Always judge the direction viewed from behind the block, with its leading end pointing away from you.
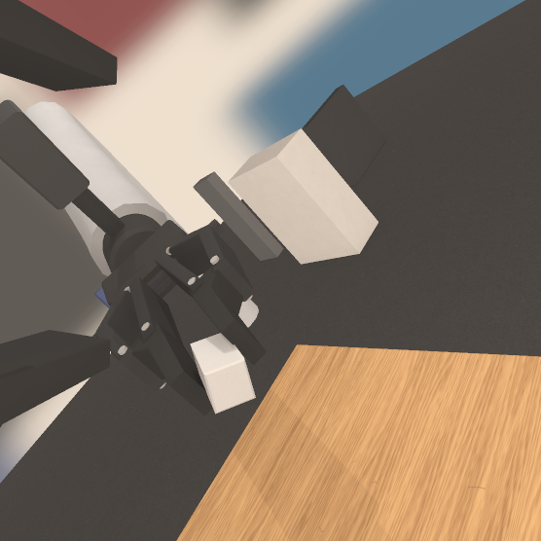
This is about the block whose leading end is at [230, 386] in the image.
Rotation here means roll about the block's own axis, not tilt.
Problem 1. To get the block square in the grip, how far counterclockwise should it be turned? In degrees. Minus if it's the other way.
-27
